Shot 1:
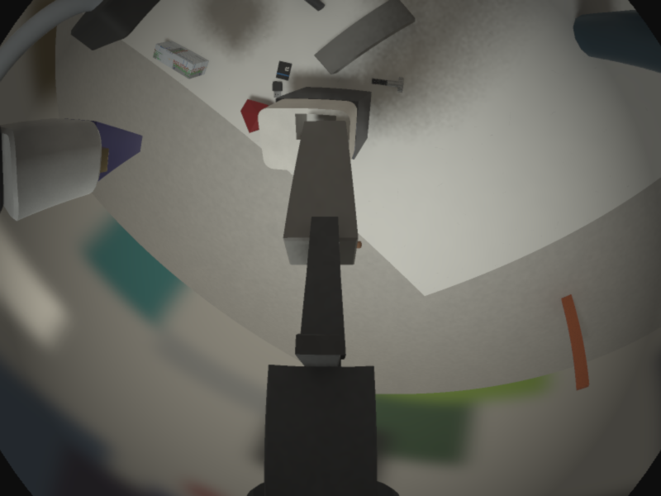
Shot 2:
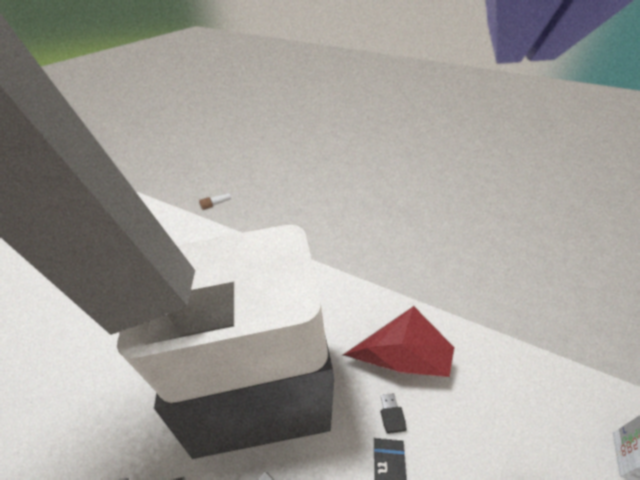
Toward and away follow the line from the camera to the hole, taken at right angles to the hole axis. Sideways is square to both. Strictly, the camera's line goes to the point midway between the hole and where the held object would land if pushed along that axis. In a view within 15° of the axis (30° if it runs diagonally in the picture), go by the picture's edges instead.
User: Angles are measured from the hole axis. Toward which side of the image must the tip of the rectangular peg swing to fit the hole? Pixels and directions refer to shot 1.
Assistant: Right

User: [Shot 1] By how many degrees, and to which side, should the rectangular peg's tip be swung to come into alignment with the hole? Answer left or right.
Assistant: 13 degrees, right

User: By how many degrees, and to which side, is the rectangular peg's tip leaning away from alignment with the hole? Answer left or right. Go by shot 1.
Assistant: 13 degrees, left

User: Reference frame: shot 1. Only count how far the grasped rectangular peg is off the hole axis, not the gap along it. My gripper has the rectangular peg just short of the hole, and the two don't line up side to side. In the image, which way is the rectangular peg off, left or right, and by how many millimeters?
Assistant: Right, 14.1 mm

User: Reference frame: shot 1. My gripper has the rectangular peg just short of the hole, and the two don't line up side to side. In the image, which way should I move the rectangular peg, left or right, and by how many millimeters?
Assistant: Left, 14.1 mm

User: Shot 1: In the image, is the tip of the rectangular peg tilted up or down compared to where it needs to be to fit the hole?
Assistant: up

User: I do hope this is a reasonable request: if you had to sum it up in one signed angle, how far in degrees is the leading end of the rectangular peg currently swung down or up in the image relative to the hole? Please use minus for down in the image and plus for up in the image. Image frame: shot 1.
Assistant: +8°
